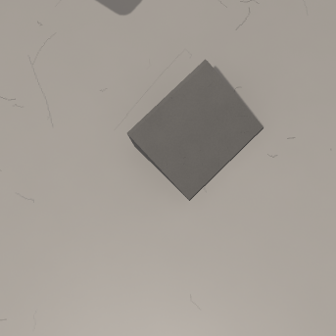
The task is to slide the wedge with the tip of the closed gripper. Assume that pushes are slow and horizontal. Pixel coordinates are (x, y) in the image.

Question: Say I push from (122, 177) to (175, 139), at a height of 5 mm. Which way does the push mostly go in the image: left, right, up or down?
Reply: right

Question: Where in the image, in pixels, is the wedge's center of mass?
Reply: (190, 125)

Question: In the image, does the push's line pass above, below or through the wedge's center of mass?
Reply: Through it

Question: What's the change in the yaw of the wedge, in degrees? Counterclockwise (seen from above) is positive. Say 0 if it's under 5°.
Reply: 0
